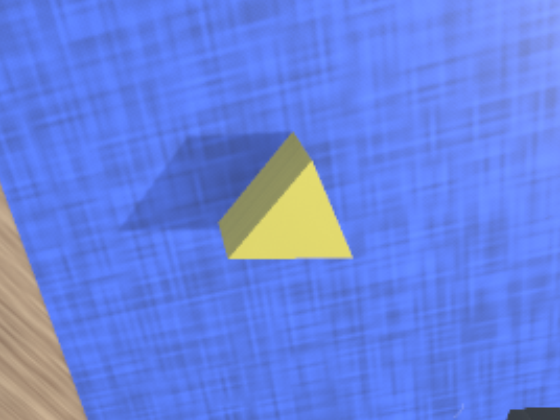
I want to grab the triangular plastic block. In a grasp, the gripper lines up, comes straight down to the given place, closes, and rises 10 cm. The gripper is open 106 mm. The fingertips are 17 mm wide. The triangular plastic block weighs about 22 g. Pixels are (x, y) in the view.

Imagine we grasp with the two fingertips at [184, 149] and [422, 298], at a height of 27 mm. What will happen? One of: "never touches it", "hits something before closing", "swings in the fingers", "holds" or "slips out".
holds
